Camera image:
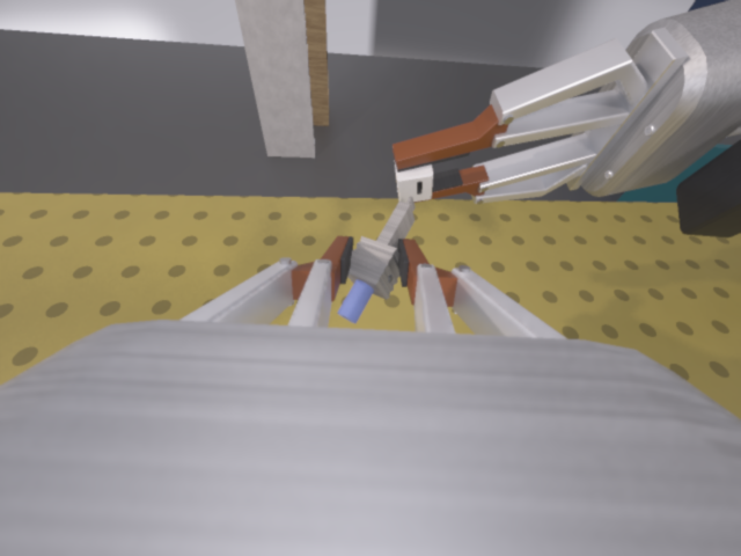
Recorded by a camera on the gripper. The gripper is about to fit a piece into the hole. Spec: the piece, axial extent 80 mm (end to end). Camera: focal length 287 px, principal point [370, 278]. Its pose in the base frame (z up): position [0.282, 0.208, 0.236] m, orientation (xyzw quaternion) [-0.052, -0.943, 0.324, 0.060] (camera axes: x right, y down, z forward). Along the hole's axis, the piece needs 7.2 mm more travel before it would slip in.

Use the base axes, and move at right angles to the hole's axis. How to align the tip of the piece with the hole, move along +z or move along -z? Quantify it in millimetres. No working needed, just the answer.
+z, 3.8 mm
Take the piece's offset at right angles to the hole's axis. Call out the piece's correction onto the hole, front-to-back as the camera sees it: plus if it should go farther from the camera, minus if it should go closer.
-2.4 mm
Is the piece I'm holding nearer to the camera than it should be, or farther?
It's farther than it should be.
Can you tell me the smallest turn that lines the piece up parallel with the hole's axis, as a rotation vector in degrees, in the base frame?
[7, 10, 31]
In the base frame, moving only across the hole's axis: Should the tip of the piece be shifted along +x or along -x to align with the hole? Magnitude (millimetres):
-x, 4.1 mm
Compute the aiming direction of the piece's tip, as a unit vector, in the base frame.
[-0.56, -0.74, 0.37]
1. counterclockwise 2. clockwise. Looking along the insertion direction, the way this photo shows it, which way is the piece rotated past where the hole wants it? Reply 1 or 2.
1
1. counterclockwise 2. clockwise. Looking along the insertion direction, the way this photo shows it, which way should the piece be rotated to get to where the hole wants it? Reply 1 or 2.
2
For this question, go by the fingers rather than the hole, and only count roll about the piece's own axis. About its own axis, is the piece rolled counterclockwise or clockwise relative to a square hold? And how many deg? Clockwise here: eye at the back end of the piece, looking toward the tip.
counterclockwise, 19 degrees
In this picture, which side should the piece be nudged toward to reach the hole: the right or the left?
It should be nudged toward the right.
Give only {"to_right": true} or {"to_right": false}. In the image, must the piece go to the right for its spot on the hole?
{"to_right": true}
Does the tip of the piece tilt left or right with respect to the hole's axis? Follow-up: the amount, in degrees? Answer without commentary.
right, 33 degrees
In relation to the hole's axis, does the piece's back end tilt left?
yes
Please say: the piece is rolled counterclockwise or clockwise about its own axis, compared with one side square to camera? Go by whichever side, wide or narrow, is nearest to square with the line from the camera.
counterclockwise
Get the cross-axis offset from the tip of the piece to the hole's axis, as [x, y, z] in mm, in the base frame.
[-4.1, 1.4, 3.8]
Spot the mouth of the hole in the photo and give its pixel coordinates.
[419, 188]
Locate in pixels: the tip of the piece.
[412, 202]
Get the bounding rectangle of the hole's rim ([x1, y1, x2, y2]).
[417, 181, 421, 193]
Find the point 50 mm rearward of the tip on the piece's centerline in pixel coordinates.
[373, 271]
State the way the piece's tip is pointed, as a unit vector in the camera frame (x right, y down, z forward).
[0.48, -0.84, 0.24]
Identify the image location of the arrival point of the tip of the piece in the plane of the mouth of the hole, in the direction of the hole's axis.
[411, 192]
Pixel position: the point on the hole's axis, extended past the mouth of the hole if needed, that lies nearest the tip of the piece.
[421, 198]
